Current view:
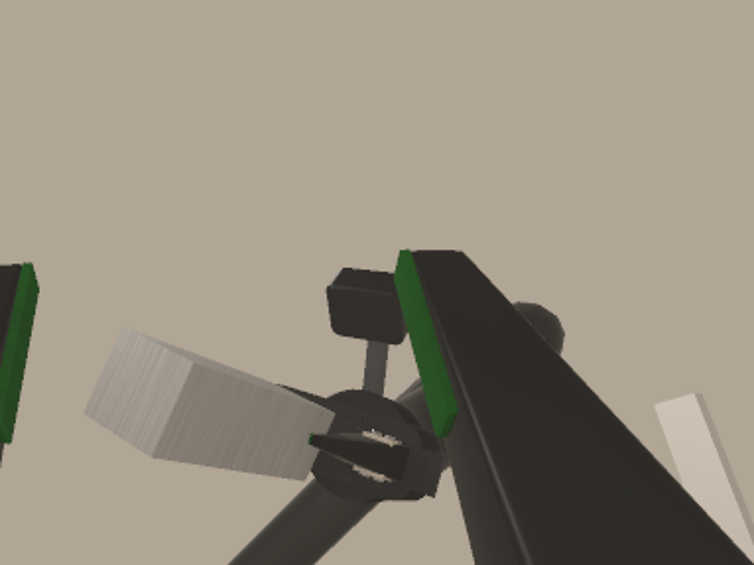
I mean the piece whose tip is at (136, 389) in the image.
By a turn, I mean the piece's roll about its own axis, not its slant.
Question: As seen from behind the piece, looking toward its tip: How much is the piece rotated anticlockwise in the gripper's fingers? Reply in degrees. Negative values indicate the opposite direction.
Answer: 8
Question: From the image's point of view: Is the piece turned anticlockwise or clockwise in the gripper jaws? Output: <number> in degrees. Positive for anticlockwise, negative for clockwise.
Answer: -8
